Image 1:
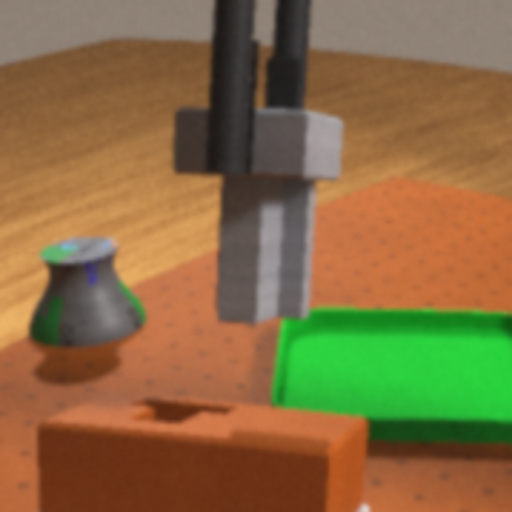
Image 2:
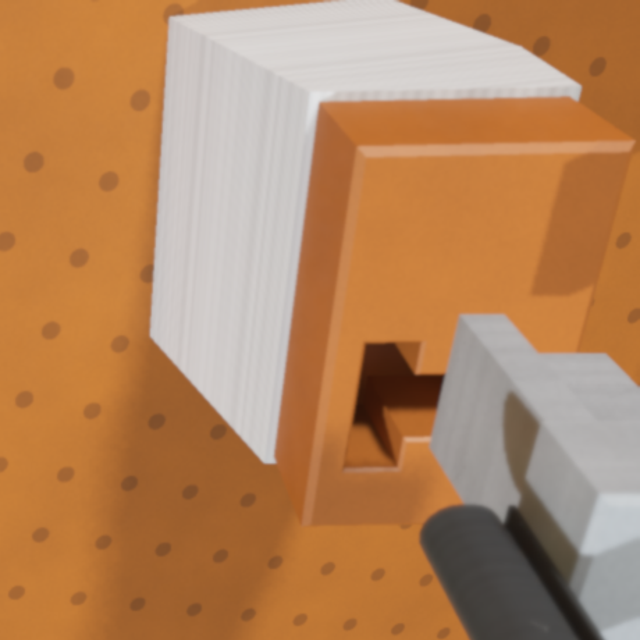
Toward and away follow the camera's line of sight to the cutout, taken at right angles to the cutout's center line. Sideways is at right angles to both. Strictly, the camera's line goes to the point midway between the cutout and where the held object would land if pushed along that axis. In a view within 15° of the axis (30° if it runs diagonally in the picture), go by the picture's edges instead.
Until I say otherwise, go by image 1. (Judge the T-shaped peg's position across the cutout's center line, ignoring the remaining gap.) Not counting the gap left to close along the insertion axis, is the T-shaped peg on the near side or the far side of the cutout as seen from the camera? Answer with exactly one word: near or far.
near
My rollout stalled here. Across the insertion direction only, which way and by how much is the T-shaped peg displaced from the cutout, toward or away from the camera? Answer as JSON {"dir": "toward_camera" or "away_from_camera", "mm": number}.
{"dir": "toward_camera", "mm": 8.1}
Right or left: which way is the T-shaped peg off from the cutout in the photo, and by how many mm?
Right, 20.0 mm
